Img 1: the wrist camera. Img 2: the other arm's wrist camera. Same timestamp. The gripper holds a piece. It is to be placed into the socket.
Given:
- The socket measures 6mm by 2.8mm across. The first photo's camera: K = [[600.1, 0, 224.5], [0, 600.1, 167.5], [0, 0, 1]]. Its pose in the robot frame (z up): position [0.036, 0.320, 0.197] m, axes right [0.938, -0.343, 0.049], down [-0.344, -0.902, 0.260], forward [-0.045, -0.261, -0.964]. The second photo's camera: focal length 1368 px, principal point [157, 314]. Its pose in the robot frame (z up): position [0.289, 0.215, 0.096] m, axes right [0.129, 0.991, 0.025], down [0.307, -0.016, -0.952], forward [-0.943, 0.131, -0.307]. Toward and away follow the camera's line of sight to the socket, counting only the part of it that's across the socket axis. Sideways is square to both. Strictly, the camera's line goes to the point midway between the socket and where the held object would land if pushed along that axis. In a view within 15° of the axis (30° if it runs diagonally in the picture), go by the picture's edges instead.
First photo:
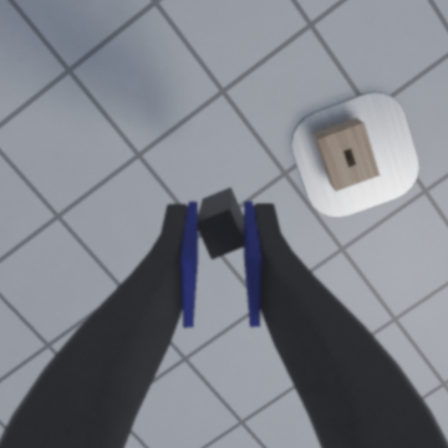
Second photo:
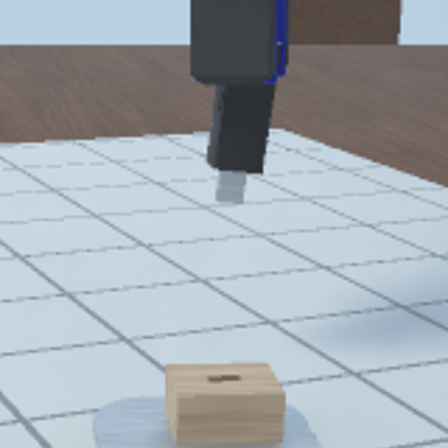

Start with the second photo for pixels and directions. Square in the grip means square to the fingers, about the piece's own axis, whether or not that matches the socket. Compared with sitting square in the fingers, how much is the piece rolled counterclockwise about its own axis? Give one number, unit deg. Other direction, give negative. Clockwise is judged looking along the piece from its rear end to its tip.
23
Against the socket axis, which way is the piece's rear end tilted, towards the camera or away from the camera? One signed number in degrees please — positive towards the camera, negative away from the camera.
-3
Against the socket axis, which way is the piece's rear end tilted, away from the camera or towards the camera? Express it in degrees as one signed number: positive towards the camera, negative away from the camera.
-3
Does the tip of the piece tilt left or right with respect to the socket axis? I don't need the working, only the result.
Left
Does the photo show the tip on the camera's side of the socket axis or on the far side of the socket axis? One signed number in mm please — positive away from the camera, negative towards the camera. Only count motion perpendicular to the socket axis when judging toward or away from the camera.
42.3
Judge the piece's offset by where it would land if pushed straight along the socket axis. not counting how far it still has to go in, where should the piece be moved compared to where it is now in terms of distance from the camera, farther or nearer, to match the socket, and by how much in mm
nearer, 42.3 mm
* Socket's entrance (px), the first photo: [349, 157]
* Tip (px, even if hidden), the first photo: [223, 203]
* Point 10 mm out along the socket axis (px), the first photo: [357, 165]
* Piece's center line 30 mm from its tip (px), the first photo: [220, 232]
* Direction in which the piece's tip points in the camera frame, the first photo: [0.02, -0.17, 0.99]
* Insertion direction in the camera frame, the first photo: [-0.05, -0.26, 0.96]
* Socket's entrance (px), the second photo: [224, 378]
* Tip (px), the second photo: [228, 202]
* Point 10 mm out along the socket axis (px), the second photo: [226, 324]
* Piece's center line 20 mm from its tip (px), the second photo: [243, 102]
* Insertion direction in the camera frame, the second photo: [-0.03, 0.95, 0.31]
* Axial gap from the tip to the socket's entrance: 22.0 mm
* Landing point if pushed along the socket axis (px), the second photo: [224, 306]
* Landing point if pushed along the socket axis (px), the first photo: [220, 181]
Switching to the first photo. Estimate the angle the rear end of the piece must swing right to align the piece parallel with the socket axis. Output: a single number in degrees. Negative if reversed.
1
